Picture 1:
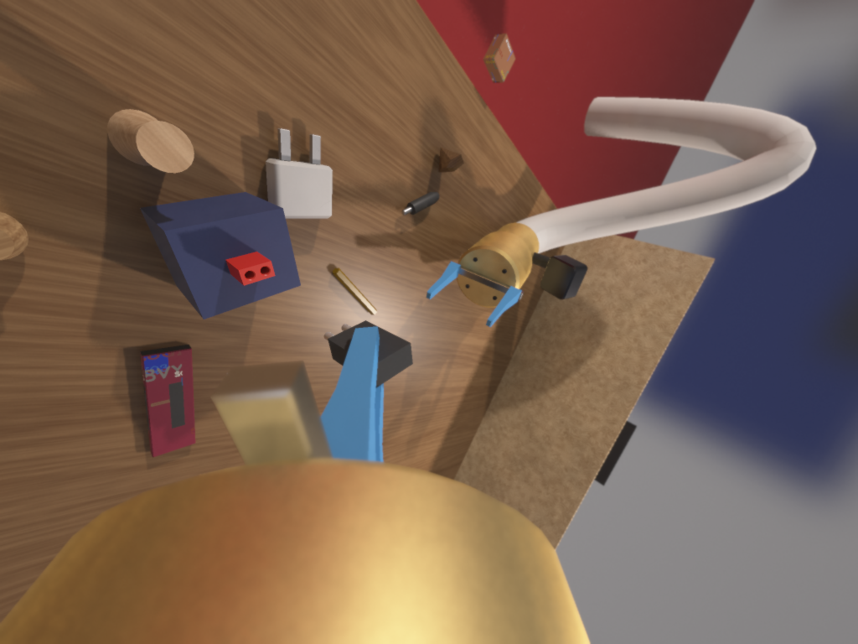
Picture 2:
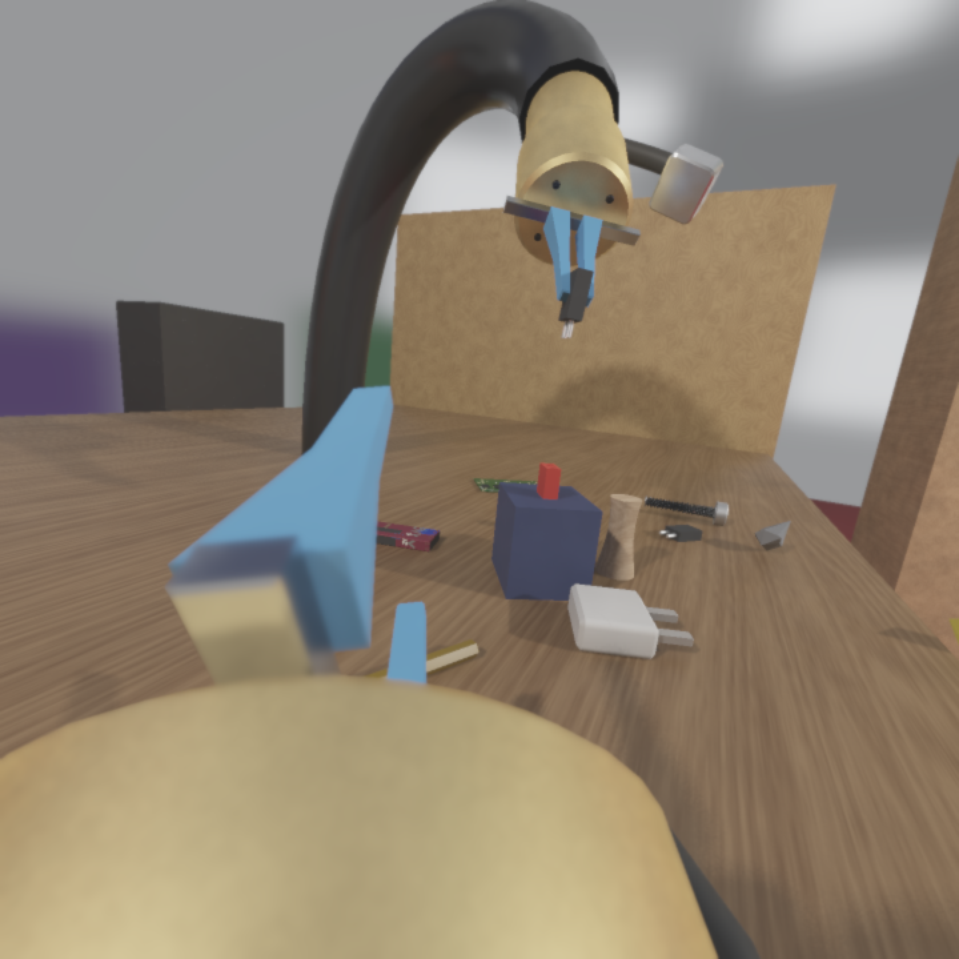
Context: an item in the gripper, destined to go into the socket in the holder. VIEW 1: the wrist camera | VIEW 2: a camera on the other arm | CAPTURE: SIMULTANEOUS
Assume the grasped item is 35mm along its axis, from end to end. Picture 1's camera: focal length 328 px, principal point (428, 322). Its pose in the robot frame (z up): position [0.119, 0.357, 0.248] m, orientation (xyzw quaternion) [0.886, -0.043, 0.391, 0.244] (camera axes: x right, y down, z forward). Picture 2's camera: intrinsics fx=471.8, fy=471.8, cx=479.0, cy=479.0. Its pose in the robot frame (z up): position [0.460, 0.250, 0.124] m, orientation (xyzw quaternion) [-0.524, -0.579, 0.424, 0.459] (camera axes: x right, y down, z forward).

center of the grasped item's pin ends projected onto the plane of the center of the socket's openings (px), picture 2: (550, 466)
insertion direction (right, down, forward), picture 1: [-0.71, -0.40, 0.58]
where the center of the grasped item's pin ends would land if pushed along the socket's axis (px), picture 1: (258, 273)
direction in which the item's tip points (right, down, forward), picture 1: [-0.72, -0.30, 0.62]
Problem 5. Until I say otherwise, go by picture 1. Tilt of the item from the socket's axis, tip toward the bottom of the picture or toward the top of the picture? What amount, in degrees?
down, 6°
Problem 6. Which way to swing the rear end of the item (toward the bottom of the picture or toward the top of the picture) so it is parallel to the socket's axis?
down
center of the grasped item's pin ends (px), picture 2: (565, 337)
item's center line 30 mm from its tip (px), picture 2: (578, 282)
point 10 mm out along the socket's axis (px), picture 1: (265, 279)
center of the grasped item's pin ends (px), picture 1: (336, 331)
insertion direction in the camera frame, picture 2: [-0.09, 0.97, 0.22]
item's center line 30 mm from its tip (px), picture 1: (384, 359)
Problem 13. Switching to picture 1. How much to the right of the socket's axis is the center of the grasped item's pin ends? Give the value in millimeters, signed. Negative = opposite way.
0.6
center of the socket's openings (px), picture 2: (550, 466)
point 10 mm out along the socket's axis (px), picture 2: (552, 449)
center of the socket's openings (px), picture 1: (257, 273)
